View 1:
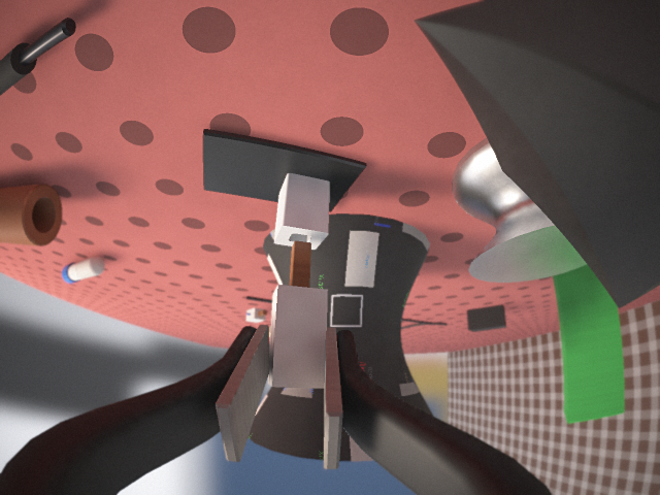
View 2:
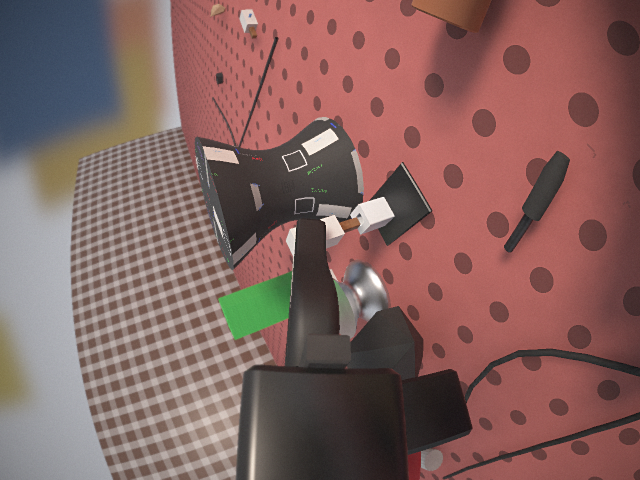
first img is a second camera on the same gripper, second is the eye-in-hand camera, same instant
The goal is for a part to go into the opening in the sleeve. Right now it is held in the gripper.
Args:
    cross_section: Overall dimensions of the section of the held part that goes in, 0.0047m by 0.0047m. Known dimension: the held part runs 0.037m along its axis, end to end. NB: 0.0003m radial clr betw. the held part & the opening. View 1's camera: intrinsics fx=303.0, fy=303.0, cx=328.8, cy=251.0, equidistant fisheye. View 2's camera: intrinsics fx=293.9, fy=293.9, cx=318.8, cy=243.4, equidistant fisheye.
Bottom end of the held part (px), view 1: (301, 244)
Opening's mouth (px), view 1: (300, 238)
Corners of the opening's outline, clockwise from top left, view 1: (292, 233), (312, 236), (306, 243), (288, 240)
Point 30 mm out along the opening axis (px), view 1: (294, 350)
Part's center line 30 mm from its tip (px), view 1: (296, 358)
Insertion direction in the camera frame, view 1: [0.02, -0.93, 0.37]
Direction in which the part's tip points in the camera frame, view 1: [0.02, -0.93, 0.37]
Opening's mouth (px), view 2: (359, 219)
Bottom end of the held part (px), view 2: (357, 222)
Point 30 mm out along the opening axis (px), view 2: (308, 237)
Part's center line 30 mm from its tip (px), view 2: (305, 240)
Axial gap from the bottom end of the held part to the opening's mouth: 2.1 mm
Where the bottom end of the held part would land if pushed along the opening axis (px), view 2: (360, 221)
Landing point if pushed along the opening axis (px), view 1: (302, 237)

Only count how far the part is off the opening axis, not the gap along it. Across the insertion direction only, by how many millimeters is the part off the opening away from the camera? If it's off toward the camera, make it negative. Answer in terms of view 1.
-0.9 mm

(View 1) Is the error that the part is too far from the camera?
No

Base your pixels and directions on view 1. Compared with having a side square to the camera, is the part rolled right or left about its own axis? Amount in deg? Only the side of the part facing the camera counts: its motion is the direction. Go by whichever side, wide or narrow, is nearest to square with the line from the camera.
Hard to tell from this view: somewhere between 12 deg left and 16 deg right. A closer look or another angle would help.

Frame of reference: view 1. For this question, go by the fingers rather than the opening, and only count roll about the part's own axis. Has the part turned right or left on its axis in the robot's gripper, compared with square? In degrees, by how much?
Unclear from this view: probably between 5 deg left and 23 deg right. I'd look again from closer, or from another side.

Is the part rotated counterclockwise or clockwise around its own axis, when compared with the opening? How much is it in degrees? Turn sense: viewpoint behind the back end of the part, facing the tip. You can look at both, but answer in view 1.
Unclear from this view: somewhere between 9 deg clockwise and 19 deg counterclockwise. I'd look again from closer, or from another side.
